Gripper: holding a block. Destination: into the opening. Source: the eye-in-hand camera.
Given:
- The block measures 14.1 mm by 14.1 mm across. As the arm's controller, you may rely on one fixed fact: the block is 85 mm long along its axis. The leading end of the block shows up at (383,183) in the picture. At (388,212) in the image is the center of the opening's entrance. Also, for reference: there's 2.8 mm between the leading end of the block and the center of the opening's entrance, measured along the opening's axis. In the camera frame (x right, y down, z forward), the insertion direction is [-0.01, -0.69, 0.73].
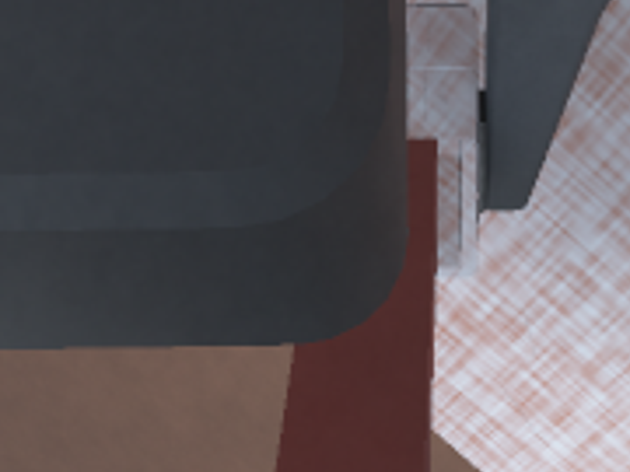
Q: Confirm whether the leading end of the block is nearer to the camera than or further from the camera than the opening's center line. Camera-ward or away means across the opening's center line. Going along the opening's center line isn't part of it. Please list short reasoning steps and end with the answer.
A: Tip at (383,183), opening at (388,212)
Gap along the axis ≈ 2.8 mm
Pushed straight in, it lands at (383,170)
Its miss has a component of 42.3 px nearer to the camera
Scale that way ≈ 5.87 px/mm
Offset = 42.3 / 5.87 = 7.2 mm
So: Nearer
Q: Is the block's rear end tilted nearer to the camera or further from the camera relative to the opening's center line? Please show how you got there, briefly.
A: If it were straight, the block would be seen about 39° from end-on
It's seen about 33° from end-on
Its rear end leans 39 - 33 = 6° nearer to the camera, so its tip points further from the camera
So: Nearer
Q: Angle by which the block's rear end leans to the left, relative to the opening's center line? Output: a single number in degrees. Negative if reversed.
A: 1
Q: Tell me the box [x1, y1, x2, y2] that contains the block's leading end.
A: [325, 135, 438, 228]
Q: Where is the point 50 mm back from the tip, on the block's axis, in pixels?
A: (359,447)
